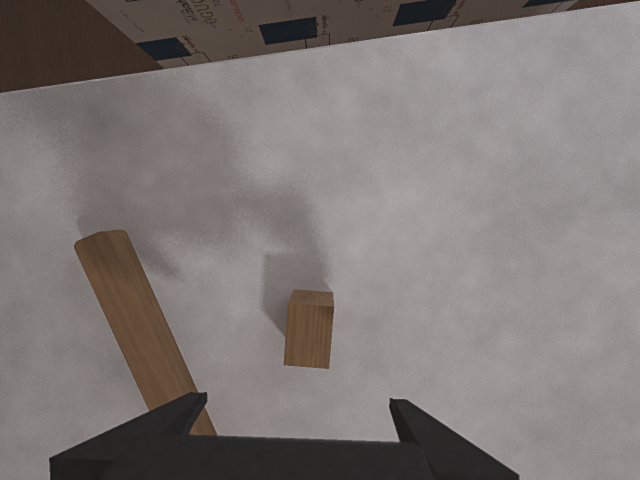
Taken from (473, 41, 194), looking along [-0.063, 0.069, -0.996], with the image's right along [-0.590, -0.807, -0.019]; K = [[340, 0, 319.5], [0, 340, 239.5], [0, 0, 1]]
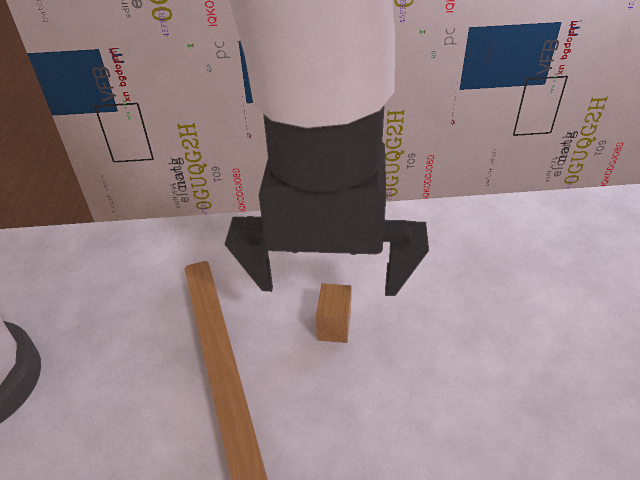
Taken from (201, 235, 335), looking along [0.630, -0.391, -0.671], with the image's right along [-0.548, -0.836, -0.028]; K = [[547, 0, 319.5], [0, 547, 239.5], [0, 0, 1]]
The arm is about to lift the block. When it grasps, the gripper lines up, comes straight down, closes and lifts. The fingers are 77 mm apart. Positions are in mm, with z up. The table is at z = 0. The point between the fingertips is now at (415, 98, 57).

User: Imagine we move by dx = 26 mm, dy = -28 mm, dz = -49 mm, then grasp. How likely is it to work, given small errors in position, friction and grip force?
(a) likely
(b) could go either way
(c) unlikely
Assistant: b

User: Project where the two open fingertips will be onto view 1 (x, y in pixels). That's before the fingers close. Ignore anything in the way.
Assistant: (248, 284) and (386, 287)

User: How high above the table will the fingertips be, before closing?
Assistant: 8 mm
